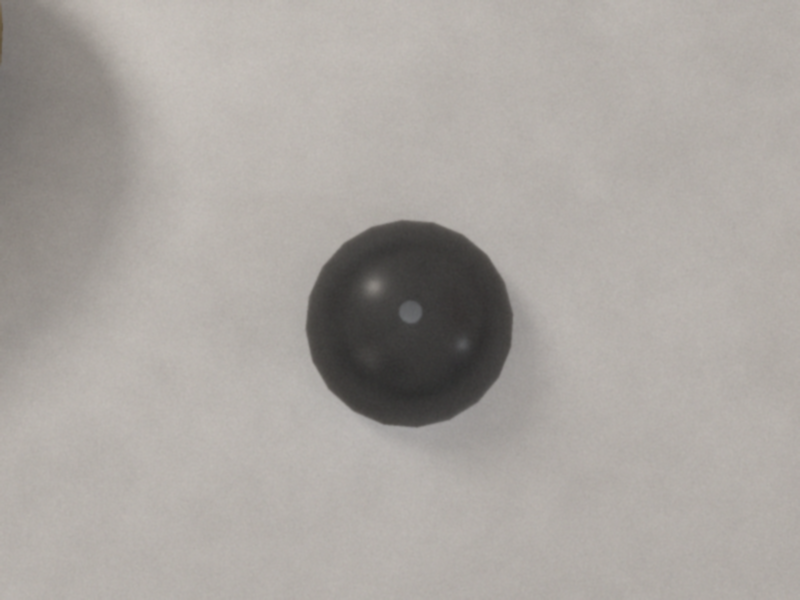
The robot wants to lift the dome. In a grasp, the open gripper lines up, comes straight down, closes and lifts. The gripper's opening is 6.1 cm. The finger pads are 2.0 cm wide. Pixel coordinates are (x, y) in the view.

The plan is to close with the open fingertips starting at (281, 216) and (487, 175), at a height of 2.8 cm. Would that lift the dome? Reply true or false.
false
